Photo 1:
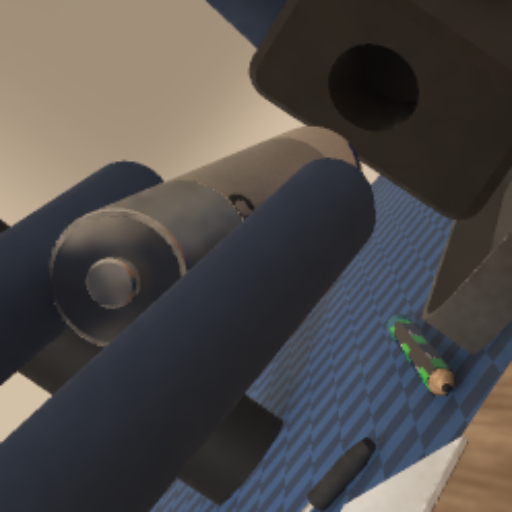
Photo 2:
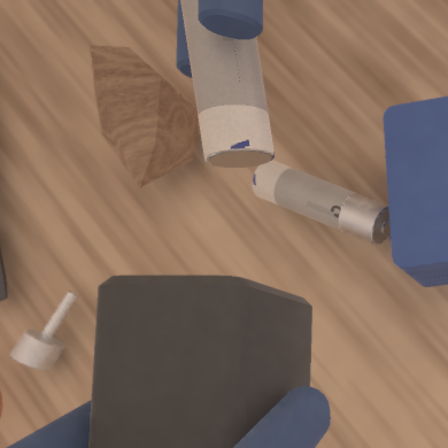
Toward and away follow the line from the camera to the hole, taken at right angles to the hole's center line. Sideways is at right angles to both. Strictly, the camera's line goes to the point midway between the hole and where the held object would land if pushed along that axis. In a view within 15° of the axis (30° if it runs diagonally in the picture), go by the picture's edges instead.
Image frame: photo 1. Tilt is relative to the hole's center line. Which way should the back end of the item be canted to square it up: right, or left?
It should be canted left.

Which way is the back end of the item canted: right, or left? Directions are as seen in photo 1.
It's canted right.

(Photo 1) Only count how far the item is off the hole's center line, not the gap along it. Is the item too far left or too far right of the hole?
right

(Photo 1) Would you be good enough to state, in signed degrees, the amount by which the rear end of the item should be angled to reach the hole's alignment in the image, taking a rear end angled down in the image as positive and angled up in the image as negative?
+10°

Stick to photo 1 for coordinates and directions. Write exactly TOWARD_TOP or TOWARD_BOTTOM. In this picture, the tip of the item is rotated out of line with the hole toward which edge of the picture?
TOWARD_BOTTOM

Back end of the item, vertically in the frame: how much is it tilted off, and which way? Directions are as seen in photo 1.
10°, up

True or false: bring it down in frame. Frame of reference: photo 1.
False
